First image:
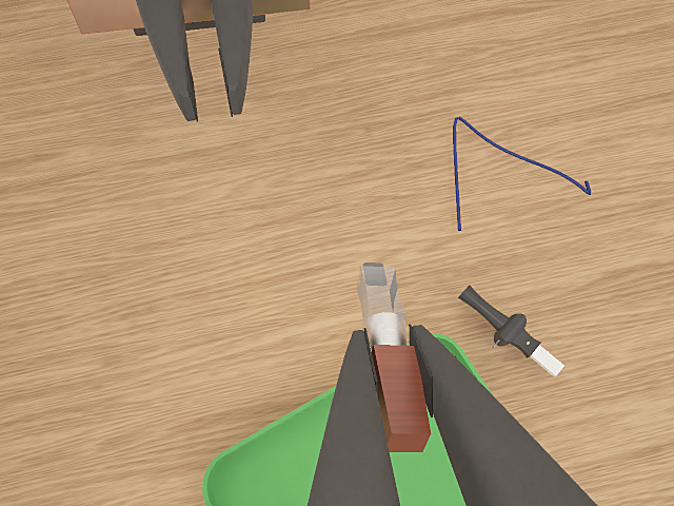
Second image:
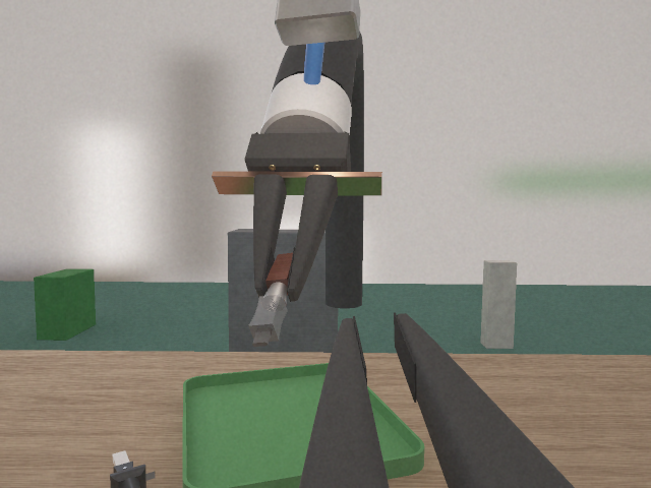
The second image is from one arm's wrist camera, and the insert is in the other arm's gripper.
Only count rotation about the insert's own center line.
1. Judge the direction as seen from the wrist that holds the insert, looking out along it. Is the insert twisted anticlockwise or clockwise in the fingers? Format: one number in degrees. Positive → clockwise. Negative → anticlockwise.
10
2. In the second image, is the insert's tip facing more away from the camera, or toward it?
Toward
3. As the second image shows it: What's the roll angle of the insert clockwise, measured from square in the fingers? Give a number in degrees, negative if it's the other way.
-10
